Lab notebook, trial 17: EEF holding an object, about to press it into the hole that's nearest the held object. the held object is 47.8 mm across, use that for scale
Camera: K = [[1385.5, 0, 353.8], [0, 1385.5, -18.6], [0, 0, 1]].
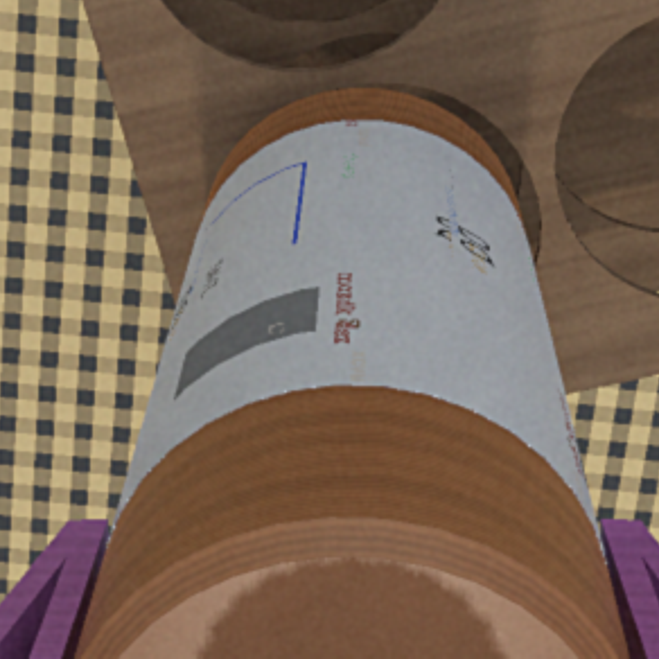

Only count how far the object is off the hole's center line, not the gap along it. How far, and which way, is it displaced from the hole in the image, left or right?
3 mm left
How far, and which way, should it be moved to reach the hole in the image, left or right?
3 mm right
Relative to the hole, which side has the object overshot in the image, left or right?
Left
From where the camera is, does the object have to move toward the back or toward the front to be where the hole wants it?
back
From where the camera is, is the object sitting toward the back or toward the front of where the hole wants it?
front
